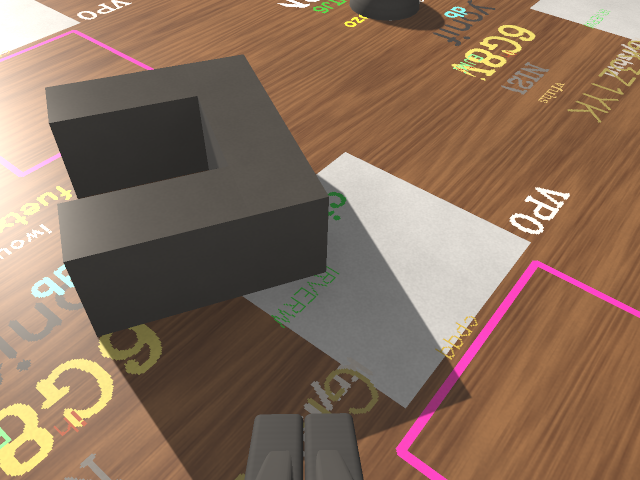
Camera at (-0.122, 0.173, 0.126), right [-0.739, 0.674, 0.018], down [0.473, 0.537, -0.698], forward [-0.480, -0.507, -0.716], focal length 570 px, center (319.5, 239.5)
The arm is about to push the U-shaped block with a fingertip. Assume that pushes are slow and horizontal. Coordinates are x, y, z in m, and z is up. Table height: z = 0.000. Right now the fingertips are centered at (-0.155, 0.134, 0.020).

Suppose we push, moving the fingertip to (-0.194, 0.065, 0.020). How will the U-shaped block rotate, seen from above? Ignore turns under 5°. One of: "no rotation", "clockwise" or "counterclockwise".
counterclockwise
